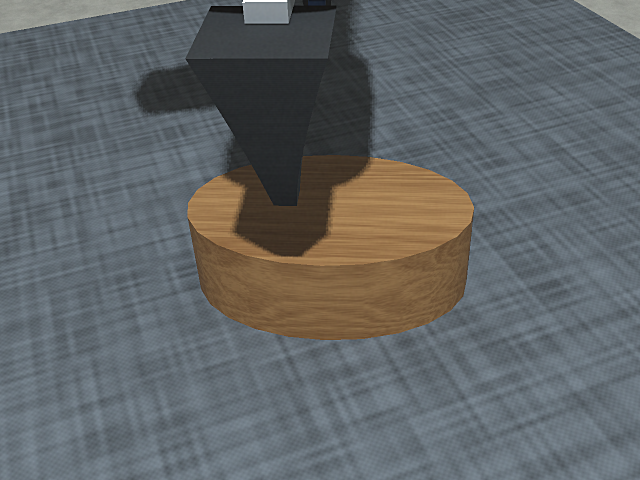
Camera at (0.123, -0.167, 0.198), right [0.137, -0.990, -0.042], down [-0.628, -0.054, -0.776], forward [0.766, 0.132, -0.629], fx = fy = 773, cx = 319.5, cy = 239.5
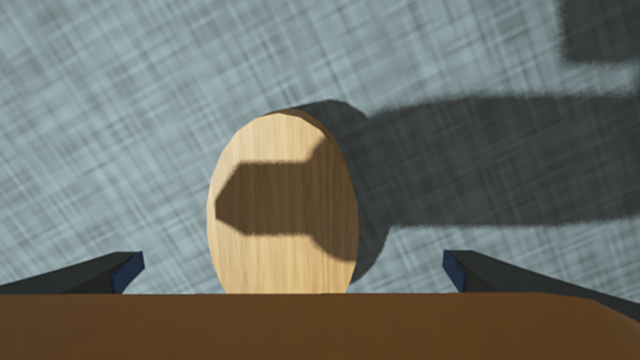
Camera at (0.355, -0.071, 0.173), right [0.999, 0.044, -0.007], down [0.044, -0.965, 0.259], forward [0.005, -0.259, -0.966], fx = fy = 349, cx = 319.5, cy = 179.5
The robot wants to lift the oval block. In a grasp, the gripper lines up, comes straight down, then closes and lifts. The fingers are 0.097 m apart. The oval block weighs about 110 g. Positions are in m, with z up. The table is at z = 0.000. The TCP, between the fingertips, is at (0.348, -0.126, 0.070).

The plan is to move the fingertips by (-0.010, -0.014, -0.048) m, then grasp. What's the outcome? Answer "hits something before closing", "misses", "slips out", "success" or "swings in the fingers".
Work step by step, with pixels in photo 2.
Open fingertips: (175, 237) and (382, 236)
Their height above the table: 0.022 m
Way in: clear.
The fingers overlap it by 0.012 m from their tips.
Width at the pads: 0.064 m
Once gripped, the pads press on it about 5° from head-on.
Weight: about 110 g
Center of mass: (286, 219), 0.007 m horizontally from the middle of where it's gripped
The pads can hold that.
Answer: success

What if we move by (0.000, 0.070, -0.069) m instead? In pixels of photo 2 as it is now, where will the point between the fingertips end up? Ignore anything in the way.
(308, 51)

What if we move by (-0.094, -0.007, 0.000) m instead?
(7, 264)

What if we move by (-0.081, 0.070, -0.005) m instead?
(17, 17)

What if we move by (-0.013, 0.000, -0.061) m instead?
(276, 198)
